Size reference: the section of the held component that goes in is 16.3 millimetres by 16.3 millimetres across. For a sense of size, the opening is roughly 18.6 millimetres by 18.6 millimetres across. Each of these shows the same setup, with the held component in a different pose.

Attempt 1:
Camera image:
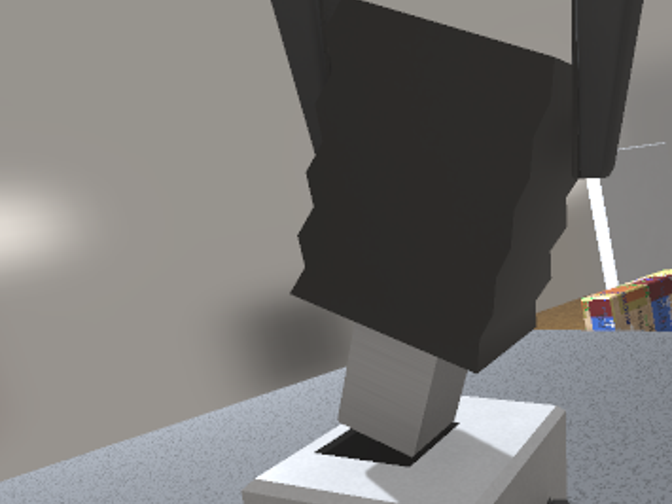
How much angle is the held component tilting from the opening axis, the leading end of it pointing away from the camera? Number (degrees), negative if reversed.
11.3
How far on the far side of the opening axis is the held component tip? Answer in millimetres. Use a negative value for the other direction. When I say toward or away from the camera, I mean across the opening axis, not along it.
-0.8
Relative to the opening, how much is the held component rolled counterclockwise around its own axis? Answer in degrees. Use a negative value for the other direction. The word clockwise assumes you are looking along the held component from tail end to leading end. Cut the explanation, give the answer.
0.0
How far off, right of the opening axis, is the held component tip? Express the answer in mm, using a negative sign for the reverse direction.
1.7
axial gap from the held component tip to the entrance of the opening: 3.1 mm

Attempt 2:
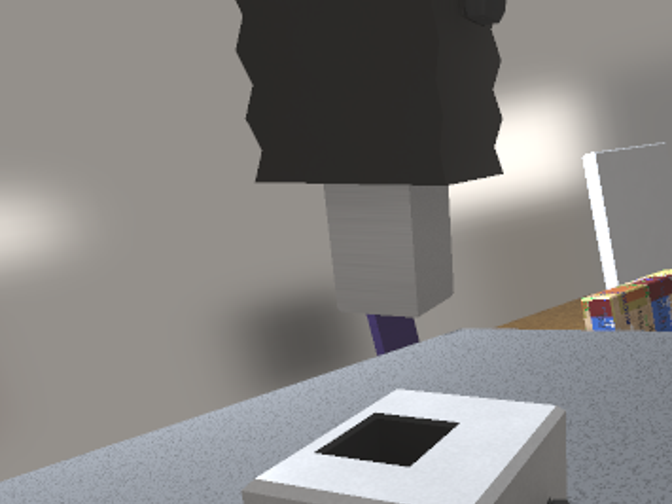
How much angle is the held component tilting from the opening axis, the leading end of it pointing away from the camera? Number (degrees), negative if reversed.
3.2
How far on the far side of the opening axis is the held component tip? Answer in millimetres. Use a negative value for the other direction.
5.6
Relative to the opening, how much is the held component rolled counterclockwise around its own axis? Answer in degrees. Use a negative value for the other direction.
3.4
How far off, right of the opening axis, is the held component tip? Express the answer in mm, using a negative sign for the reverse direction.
3.8
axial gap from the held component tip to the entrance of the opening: 25.1 mm

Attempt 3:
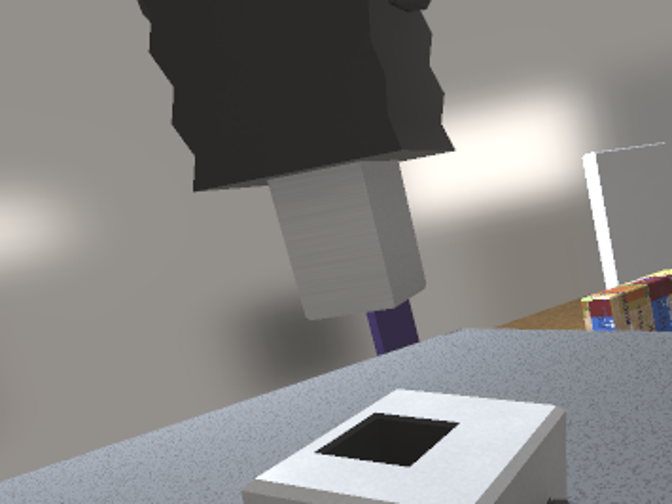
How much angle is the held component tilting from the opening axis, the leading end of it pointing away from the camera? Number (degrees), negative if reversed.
-2.8
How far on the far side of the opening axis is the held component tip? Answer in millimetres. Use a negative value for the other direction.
-1.6
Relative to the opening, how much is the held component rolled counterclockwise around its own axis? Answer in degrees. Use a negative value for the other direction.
10.0
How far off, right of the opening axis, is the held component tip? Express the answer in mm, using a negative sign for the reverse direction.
-1.3
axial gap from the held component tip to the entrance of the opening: 27.0 mm
